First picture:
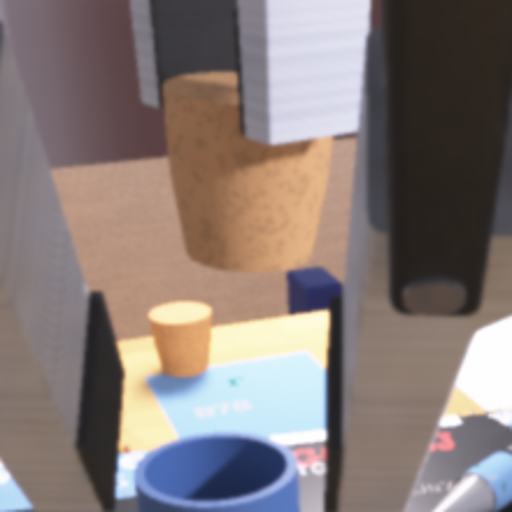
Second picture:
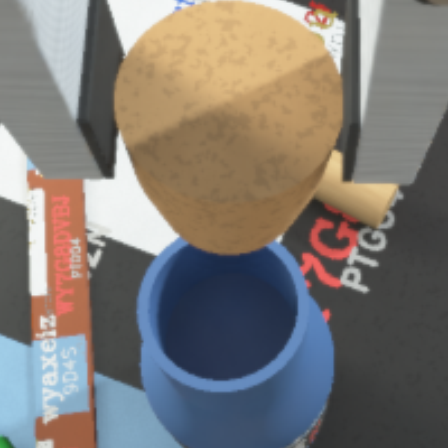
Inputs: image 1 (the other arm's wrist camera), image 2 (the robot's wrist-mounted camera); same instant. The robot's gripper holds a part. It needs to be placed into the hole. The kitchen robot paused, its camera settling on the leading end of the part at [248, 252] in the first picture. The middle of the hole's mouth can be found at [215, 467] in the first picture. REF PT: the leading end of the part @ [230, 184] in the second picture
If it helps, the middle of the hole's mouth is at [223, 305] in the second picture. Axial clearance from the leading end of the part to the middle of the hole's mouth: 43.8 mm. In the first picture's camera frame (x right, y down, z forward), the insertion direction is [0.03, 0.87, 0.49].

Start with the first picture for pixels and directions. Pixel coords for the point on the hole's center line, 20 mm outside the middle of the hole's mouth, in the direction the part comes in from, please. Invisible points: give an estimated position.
[208, 375]
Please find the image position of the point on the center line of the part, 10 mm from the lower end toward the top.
[249, 198]
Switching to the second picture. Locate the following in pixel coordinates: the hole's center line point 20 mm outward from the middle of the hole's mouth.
[216, 278]
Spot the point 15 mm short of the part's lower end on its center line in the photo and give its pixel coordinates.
[230, 143]
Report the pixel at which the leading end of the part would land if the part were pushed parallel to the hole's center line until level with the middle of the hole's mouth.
[243, 262]
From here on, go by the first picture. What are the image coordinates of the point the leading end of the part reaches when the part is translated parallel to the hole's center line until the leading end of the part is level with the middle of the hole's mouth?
[262, 462]
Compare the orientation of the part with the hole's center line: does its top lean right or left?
Right
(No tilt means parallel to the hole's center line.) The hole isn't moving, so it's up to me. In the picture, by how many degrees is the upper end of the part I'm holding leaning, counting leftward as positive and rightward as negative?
-4°
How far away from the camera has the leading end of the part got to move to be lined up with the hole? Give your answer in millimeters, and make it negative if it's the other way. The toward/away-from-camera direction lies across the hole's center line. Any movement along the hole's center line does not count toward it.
-1
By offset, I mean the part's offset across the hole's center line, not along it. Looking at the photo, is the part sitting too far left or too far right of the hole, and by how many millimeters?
Too far right, 9 mm
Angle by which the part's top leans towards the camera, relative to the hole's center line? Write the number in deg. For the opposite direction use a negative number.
2
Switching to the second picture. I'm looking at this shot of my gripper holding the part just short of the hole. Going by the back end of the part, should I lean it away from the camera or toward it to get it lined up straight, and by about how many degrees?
Toward the camera, 2°
